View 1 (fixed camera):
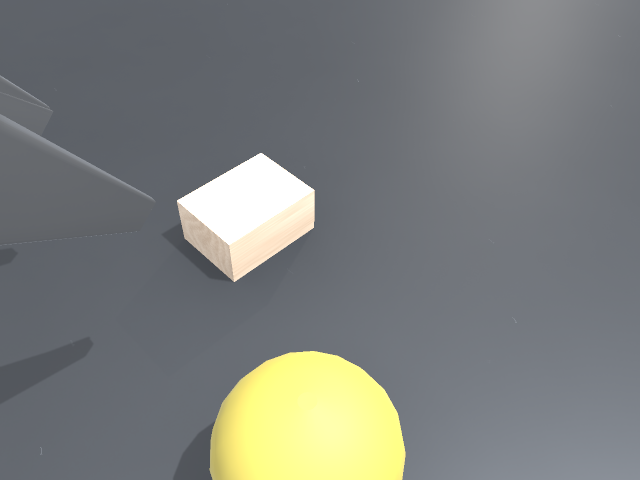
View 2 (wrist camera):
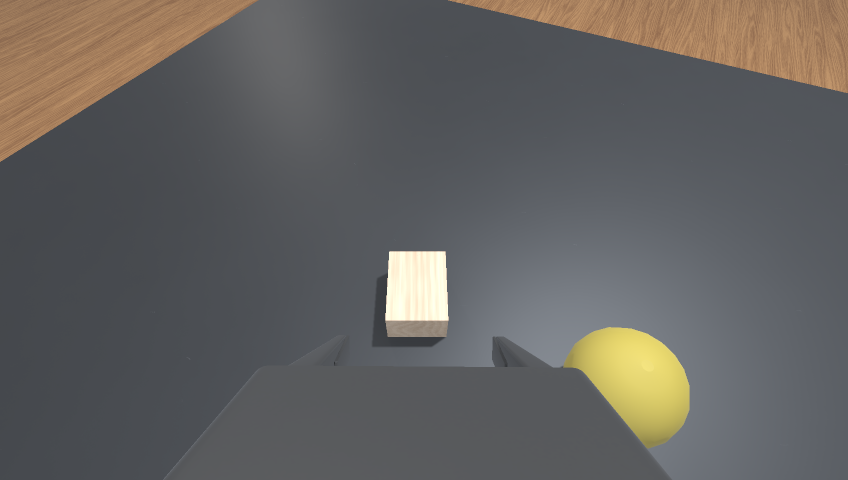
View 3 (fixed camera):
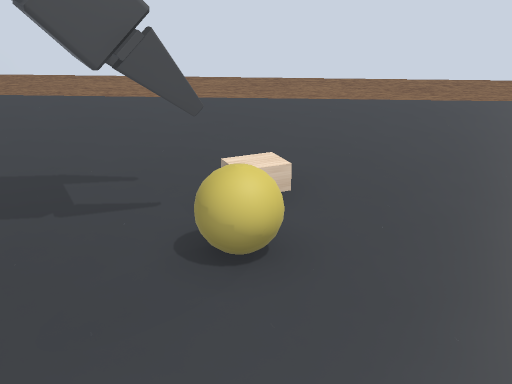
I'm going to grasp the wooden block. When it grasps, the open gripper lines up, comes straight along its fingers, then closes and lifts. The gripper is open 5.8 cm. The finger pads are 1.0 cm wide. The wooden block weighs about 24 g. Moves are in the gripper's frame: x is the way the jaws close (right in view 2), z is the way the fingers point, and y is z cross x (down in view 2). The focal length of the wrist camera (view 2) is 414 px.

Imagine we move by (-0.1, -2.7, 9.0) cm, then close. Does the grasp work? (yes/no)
no

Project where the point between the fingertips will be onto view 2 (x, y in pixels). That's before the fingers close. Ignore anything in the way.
(420, 245)

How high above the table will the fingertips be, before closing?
3.2 cm

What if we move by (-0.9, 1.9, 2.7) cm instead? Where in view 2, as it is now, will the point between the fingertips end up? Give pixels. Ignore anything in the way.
(402, 362)

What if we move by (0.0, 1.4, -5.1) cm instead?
(420, 465)

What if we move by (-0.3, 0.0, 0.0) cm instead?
(414, 347)

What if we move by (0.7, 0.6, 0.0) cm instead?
(438, 362)

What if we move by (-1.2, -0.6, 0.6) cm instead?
(393, 326)

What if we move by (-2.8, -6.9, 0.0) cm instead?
(349, 174)

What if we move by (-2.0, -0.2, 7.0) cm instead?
(387, 294)
